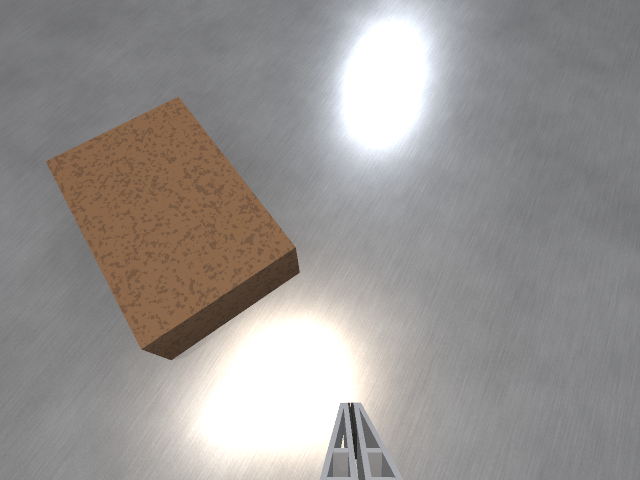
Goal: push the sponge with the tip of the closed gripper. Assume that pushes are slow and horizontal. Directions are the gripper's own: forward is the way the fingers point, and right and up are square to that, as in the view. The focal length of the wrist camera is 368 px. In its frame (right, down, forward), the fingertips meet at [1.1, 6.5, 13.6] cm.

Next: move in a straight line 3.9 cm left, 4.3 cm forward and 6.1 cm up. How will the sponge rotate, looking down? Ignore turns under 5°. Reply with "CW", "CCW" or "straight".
CCW

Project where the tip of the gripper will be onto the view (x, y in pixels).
[260, 234]
